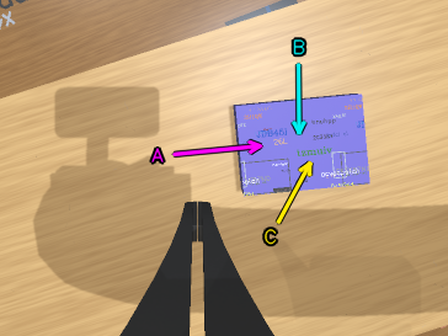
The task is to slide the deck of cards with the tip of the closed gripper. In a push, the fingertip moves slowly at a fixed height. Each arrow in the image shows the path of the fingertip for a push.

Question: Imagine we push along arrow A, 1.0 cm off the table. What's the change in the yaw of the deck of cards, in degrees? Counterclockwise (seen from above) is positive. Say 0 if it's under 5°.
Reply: 0
